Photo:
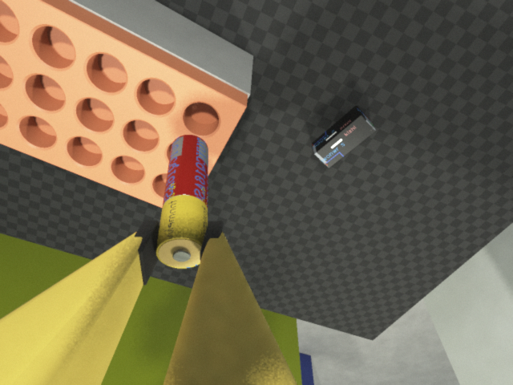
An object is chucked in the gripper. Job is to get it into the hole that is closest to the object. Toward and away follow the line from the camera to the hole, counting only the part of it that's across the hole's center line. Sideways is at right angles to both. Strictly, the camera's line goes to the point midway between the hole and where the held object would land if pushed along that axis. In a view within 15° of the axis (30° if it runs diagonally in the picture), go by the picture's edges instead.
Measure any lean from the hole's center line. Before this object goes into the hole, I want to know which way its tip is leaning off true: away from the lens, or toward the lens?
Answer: Toward the lens

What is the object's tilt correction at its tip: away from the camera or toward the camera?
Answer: The tip needs 3° away from the camera.

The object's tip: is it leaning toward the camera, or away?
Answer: toward

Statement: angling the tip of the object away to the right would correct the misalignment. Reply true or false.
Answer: true
